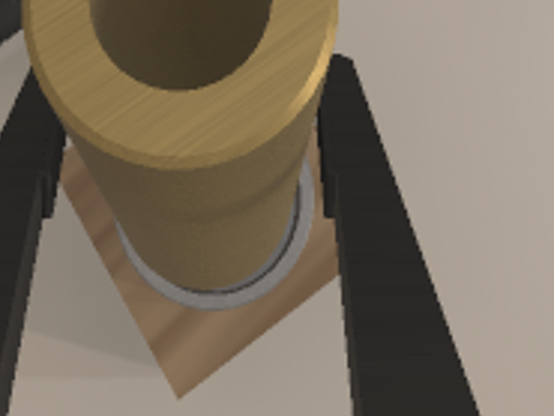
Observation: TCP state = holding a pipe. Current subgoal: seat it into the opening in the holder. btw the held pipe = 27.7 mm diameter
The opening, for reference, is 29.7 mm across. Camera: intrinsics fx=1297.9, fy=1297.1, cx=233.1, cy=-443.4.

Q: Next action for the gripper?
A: Tilt the pipe's top 6 degrees toward the bottom of the picture, pivoting on its lower end. Move the pipe 1.1 mm right. Then guide it straight in.
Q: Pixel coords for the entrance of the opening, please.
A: (213, 194)
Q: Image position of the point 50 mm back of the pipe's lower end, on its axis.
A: (197, 132)
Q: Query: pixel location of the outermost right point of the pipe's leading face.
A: (291, 190)
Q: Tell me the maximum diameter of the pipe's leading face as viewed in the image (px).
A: 190 px
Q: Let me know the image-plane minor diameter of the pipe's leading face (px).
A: 172 px
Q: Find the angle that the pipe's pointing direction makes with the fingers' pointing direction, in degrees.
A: 50 degrees
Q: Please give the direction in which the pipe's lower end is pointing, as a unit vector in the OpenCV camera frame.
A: [0.00, 0.56, 0.83]
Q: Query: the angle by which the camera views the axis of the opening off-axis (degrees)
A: 2 degrees
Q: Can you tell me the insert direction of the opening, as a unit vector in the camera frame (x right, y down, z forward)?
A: [0.00, 0.47, 0.88]
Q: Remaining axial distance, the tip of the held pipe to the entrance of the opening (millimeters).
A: Unclear when looking along the axis: probably 9 to 35 mm. A look from the side would help.
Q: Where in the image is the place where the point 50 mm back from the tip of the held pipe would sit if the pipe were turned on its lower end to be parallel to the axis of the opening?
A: (197, 176)
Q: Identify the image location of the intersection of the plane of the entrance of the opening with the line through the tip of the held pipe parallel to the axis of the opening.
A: (206, 193)
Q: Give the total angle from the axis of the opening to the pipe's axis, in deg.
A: 6 degrees
